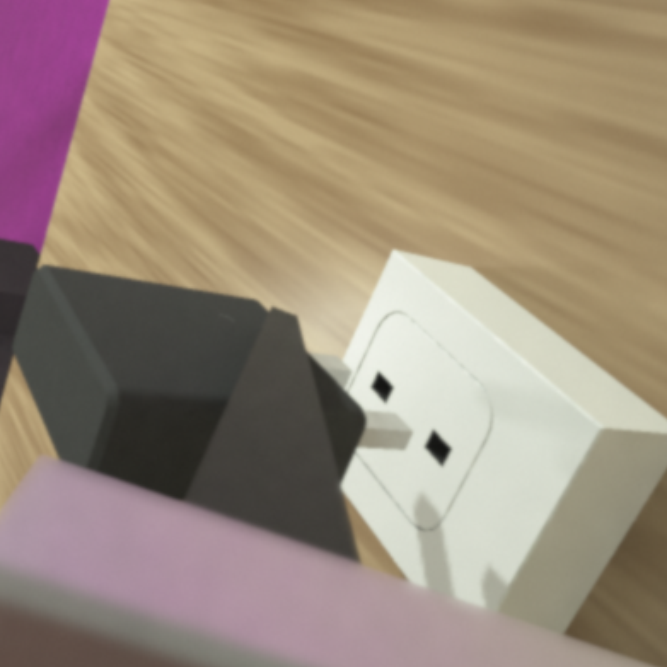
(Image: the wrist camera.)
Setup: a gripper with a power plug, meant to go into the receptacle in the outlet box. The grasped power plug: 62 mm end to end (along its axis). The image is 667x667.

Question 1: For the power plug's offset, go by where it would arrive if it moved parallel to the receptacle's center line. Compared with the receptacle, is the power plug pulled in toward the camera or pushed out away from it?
Pulled in
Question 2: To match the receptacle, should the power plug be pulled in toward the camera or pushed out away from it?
Pushed out
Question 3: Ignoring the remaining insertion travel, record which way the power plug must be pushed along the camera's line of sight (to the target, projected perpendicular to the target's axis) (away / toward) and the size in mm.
Away, 6.8 mm
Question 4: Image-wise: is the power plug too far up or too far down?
Too far up
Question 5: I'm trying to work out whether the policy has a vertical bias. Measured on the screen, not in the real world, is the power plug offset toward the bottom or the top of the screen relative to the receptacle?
Top
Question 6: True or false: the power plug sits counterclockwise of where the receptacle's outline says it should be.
True.
